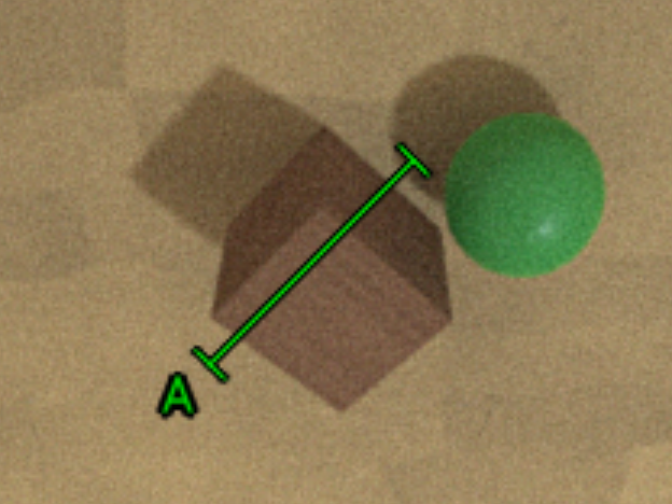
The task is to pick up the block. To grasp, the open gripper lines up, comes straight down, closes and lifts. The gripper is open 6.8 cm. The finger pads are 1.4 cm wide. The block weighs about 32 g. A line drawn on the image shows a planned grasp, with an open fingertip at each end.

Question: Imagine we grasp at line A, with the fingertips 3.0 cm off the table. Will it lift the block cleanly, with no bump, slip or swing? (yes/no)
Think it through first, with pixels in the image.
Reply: Open fingertips: [209, 364] and [413, 160]
Way in: clear.
The fingers overlap it by 1.0 cm from their tips.
Width at the pads: 3.5 cm
Once gripped, the pads press on it head-on.
Weight: about 32 g
Center of mass: [333, 270], 0.9 cm horizontally from the middle of where it's gripped
The pads can hold that.
Answer: yes
